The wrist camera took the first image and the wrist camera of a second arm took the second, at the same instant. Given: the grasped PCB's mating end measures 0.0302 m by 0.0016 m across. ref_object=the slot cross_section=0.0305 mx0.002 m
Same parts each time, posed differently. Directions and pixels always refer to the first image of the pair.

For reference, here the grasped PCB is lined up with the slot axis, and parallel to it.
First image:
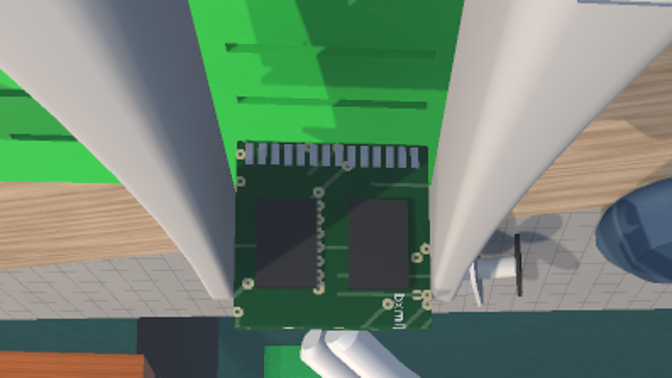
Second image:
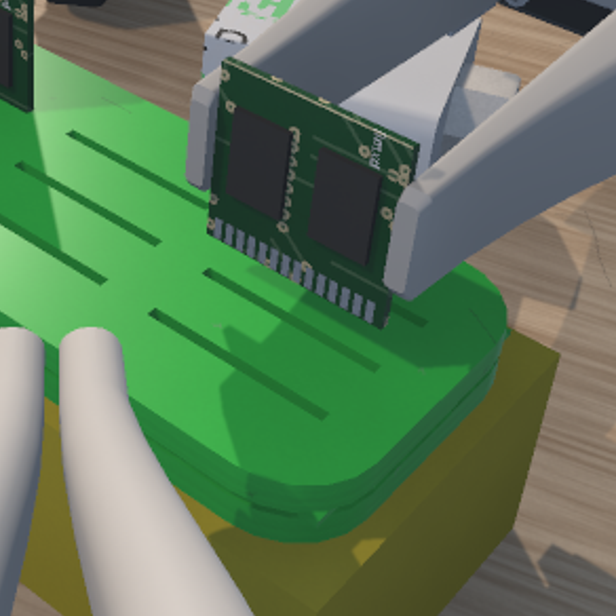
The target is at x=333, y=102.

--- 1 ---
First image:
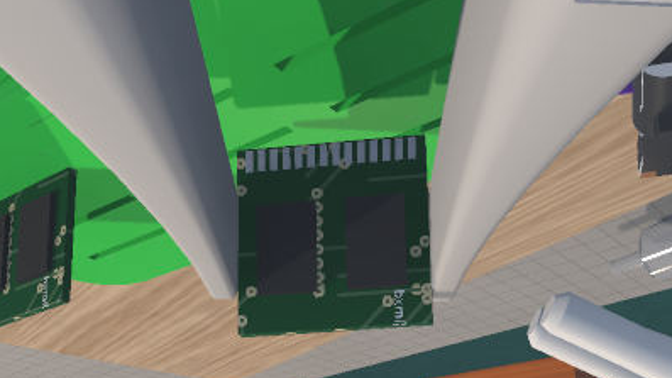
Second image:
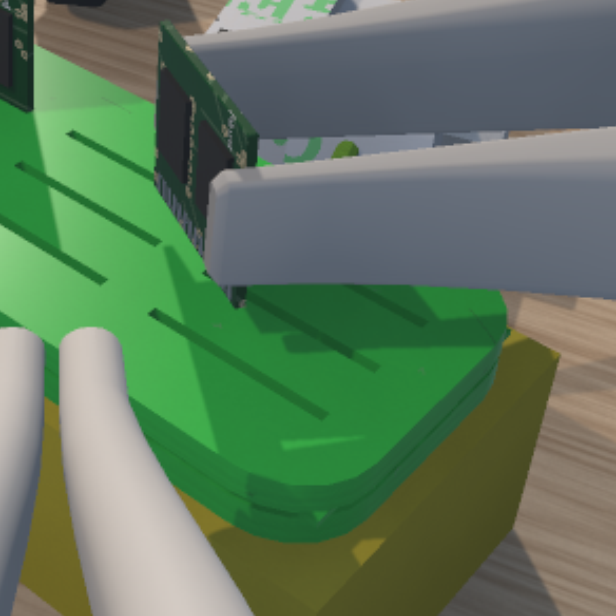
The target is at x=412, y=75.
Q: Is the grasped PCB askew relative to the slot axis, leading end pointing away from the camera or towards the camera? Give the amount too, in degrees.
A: Towards, 2°
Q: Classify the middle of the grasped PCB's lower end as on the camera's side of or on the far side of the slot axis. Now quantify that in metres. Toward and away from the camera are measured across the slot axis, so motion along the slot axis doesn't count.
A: Far side, 0.0106 m
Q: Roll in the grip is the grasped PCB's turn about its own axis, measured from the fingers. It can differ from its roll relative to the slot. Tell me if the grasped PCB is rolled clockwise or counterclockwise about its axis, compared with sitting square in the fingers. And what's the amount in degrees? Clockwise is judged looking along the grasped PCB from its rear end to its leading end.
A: Counterclockwise, 10°
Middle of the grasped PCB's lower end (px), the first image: x=330, y=144

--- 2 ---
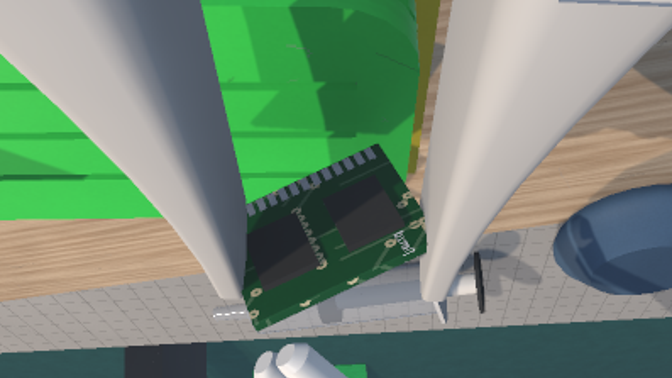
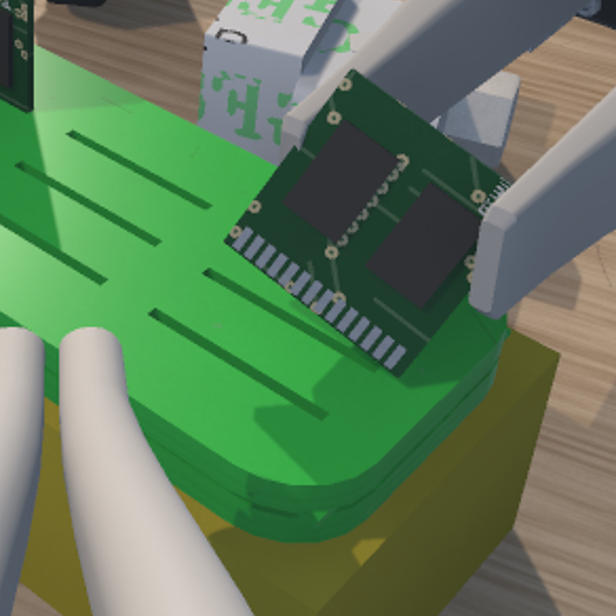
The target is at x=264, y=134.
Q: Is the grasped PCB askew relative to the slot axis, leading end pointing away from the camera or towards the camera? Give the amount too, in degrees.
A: Away, 33°
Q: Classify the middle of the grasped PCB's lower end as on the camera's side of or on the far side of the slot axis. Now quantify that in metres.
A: Far side, 0.0029 m
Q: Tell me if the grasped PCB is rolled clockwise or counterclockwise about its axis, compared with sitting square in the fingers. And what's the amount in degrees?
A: Counterclockwise, 20°
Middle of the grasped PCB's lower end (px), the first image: x=298, y=184

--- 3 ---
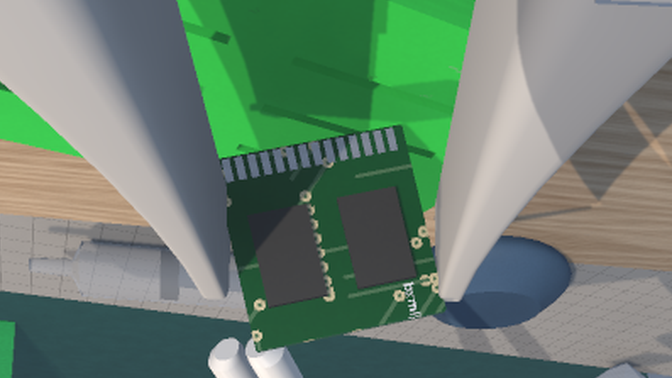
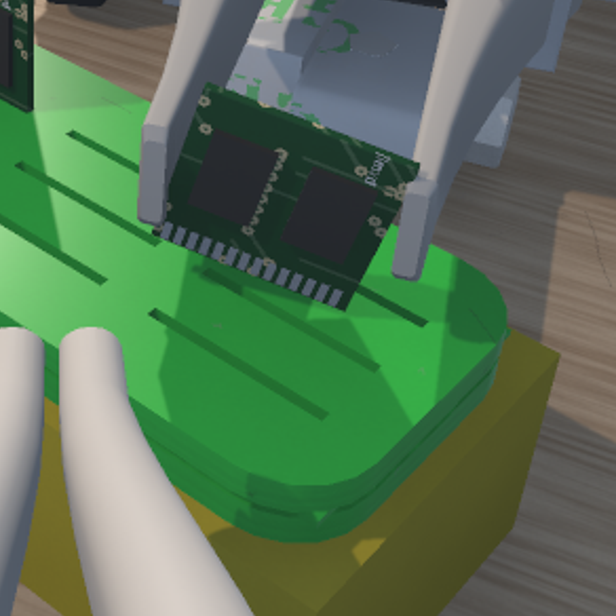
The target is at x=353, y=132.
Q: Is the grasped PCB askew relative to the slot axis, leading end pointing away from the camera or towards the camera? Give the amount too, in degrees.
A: Towards, 6°
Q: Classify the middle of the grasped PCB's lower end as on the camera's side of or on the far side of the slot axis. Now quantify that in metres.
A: Camera's side, 0.0034 m
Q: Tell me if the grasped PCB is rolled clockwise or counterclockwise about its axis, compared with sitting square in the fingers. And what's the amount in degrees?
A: Clockwise, 1°
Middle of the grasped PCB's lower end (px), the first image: x=308, y=143

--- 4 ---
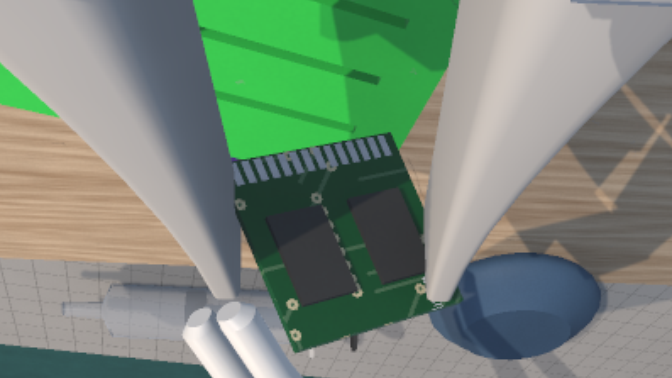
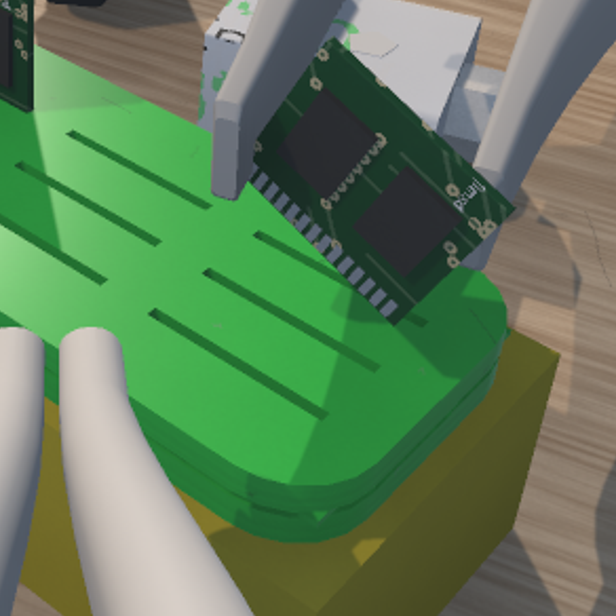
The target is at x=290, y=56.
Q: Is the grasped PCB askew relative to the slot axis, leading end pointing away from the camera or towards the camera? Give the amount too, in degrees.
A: Towards, 11°
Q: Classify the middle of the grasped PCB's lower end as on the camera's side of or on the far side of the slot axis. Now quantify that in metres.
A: Far side, 0.0018 m
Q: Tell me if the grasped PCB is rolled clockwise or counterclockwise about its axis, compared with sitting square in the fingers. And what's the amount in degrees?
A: Clockwise, 20°
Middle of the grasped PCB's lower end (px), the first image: x=307, y=149

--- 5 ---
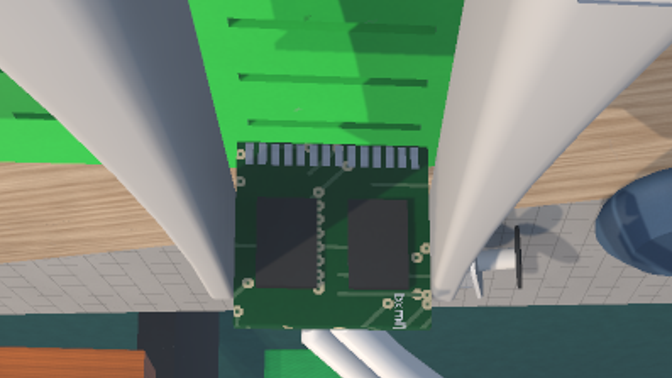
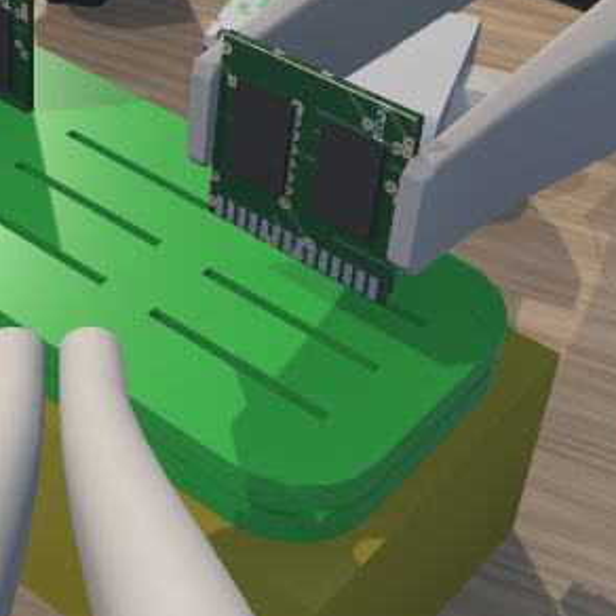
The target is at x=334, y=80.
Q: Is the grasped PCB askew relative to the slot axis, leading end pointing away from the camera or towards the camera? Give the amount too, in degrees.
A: 0°
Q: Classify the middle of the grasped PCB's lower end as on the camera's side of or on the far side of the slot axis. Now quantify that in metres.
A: 0.0000 m
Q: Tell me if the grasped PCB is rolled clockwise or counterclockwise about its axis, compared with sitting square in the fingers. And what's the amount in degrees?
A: 0°
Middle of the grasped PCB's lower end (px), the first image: x=333, y=145
